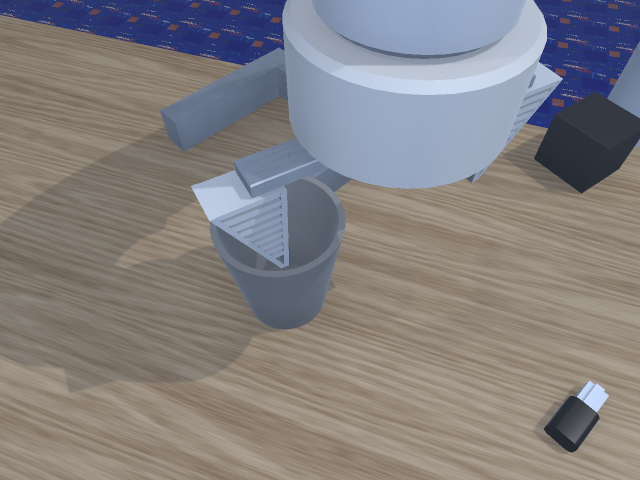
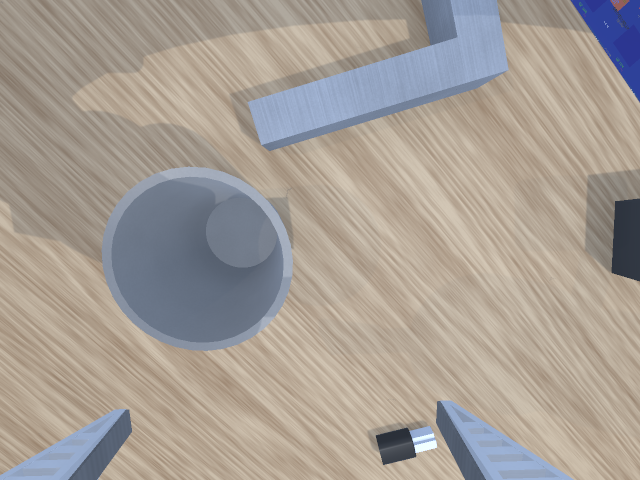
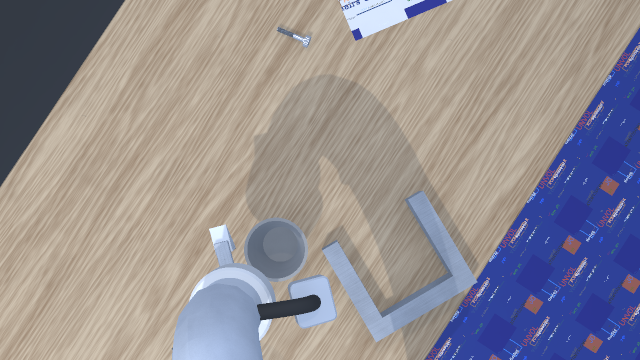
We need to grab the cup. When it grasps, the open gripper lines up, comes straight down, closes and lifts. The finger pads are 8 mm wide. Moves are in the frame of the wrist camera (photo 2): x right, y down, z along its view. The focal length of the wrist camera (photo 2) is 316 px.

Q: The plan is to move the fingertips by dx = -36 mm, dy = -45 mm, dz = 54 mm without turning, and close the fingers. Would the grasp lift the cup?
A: Yes

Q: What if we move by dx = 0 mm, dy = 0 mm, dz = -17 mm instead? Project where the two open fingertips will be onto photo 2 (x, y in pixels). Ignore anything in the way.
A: [91, 457] and [460, 446]

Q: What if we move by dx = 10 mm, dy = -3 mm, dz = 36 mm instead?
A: [204, 363] and [427, 357]

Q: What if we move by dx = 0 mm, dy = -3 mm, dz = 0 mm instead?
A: [130, 412] and [436, 403]

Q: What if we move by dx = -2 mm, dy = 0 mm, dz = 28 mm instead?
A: [166, 380] and [404, 374]

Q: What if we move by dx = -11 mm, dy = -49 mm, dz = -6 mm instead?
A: [80, 263] and [404, 257]

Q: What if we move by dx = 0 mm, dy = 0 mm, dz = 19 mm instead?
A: [161, 391] and [417, 384]

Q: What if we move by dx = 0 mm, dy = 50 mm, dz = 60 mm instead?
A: [202, 451] and [392, 445]
